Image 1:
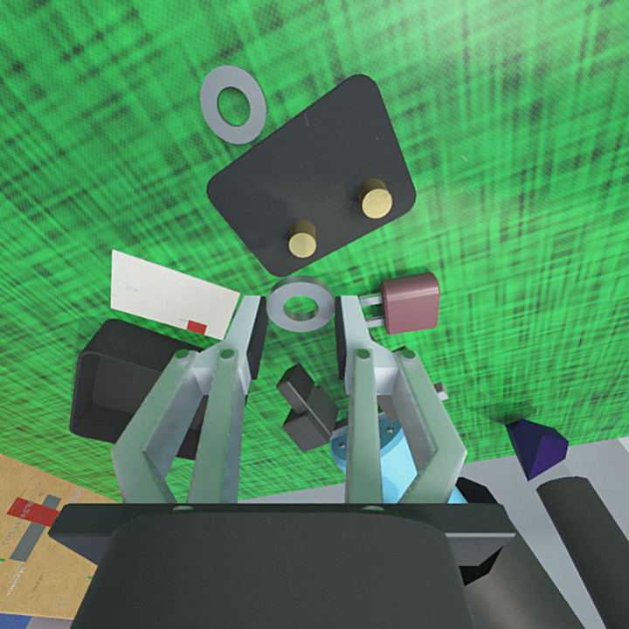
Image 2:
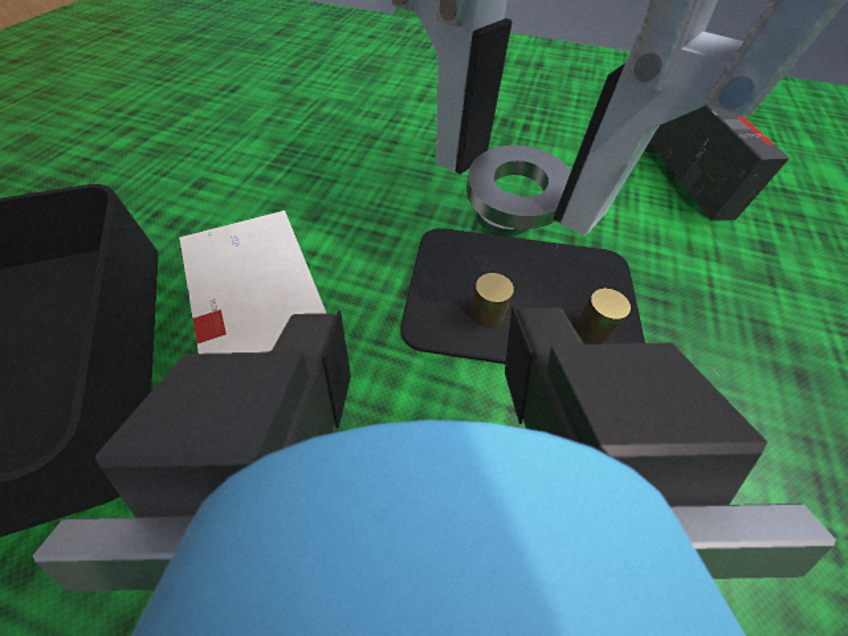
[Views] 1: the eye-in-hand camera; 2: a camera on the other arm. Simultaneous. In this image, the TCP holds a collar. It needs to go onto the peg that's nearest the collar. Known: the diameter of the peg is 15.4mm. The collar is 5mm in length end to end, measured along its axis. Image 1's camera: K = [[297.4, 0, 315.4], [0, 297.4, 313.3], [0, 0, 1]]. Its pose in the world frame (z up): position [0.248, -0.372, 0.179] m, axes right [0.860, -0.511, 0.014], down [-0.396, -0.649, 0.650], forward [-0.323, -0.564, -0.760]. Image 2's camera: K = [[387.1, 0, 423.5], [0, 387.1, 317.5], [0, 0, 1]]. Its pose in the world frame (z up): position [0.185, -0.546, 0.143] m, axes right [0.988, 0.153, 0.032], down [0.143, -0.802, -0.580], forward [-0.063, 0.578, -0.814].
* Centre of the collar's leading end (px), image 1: x=300, y=301
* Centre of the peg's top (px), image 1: x=302, y=245
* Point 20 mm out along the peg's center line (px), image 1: x=301, y=263
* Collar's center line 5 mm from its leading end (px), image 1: x=300, y=308
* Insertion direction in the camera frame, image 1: [-0.01, -0.65, 0.76]
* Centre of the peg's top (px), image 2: x=494, y=287
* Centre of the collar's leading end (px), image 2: x=517, y=192
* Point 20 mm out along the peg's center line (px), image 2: x=504, y=251
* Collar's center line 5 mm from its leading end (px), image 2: x=520, y=178
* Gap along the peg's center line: 47.9 mm
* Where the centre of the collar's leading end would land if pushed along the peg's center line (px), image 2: x=490, y=292
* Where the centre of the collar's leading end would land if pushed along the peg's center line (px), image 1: x=302, y=250

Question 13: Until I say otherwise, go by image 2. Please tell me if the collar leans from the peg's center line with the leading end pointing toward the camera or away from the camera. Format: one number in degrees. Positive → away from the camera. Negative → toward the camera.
+5

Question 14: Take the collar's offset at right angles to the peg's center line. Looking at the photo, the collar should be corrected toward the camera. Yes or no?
No

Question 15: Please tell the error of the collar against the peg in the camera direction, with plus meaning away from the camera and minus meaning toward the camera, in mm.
-3.2 mm

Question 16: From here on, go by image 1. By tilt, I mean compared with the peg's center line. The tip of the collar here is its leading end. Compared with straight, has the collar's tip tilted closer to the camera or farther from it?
Closer to the camera.

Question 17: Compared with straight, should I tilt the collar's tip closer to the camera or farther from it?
Farther from the camera.

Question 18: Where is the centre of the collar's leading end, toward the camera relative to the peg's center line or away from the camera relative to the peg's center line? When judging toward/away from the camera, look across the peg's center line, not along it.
Away
